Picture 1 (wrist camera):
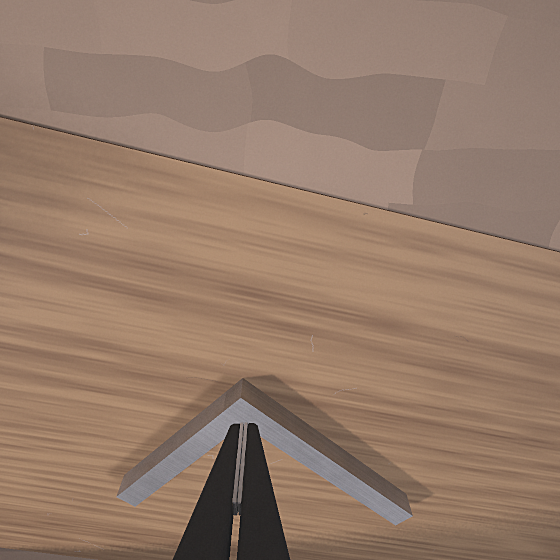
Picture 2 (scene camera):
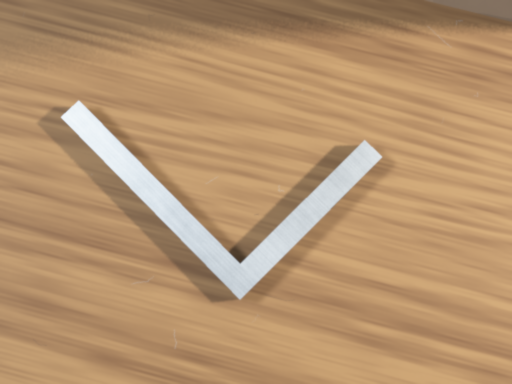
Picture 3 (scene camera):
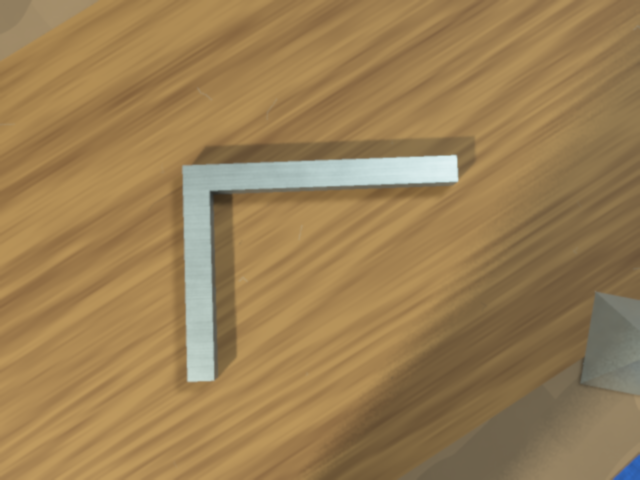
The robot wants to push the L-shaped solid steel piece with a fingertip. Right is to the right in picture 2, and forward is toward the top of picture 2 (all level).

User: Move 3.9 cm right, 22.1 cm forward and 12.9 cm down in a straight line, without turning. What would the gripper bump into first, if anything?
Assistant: The table
